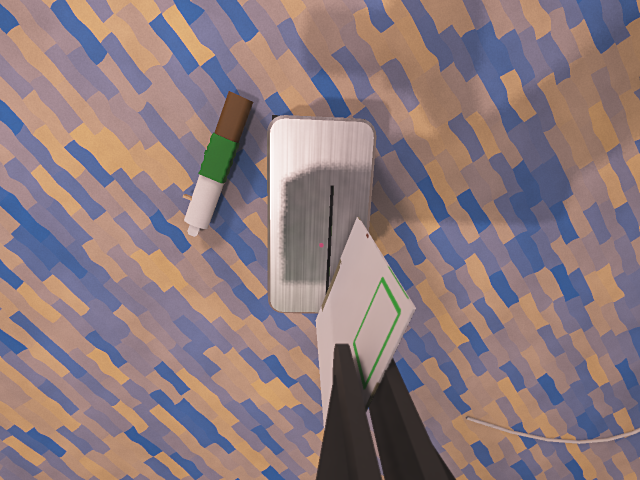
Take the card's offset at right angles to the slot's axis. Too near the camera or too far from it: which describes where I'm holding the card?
Too far from it.

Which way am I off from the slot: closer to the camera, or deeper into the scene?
Deeper into the scene.

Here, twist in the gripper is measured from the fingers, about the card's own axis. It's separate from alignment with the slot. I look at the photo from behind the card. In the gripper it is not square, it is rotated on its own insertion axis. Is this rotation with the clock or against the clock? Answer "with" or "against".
with

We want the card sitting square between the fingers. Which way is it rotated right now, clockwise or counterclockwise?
Right now it's rotated clockwise, by 17.8°.

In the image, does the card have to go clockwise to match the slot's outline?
No.

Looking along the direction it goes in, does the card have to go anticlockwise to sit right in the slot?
Yes
